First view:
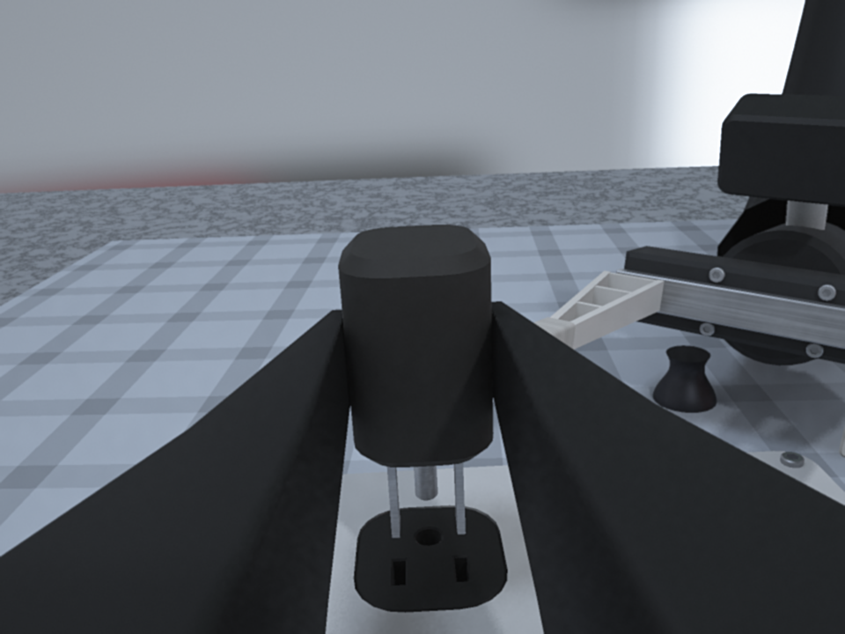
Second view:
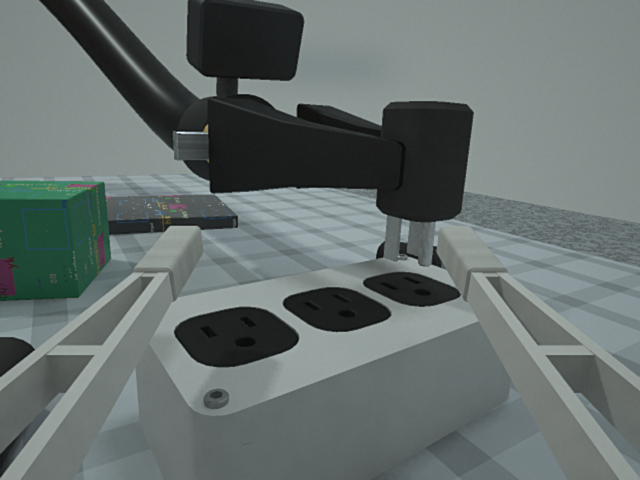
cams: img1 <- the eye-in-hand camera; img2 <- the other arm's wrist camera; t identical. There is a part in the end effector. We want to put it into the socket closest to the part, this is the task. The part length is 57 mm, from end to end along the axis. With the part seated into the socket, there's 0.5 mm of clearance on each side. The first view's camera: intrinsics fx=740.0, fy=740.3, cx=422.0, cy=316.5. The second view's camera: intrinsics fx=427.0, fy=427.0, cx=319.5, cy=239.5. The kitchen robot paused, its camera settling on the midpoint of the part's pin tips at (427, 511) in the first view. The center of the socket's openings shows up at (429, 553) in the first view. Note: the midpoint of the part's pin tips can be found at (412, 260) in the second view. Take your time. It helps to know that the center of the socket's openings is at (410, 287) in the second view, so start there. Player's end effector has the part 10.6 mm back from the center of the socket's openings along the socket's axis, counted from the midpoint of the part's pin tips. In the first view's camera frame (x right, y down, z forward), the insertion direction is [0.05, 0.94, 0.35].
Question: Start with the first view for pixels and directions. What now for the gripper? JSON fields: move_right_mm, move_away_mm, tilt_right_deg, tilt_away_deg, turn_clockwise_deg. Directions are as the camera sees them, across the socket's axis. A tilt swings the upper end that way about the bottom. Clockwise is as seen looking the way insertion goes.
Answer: {"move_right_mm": 0.0, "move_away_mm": 0.4, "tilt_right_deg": 0, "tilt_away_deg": 0, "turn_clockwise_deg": 0}
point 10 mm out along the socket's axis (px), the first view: (427, 513)
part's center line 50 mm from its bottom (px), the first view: (415, 277)
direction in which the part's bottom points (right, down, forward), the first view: [0.05, 0.94, 0.35]
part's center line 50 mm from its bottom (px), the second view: (425, 124)
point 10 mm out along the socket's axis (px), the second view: (413, 262)
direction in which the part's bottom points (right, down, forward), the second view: [-0.04, 0.97, 0.26]
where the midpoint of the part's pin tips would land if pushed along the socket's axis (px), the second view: (409, 286)
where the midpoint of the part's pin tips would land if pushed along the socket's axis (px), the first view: (429, 554)
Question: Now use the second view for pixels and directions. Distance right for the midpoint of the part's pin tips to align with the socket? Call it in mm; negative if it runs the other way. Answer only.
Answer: +0.3
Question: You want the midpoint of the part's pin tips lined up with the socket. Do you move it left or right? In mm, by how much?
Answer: right, 0.3 mm
